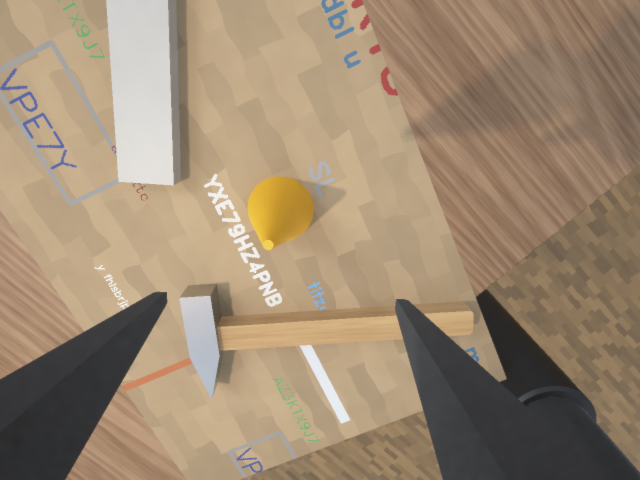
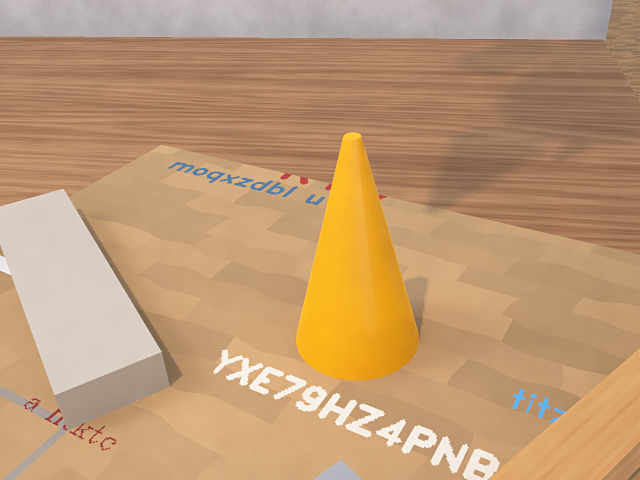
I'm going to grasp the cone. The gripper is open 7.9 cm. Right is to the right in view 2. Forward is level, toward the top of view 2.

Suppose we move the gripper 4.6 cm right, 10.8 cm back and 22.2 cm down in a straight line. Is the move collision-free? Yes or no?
No
